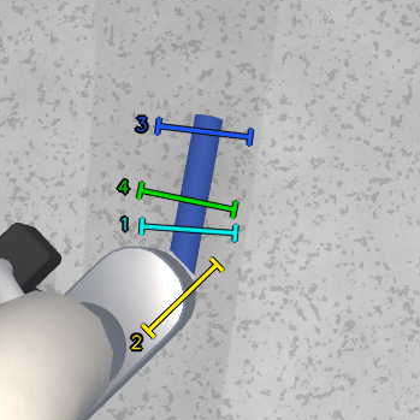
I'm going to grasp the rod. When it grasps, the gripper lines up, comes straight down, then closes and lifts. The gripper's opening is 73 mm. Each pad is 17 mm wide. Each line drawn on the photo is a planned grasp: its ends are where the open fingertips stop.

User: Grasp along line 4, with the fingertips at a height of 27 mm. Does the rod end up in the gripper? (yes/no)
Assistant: no
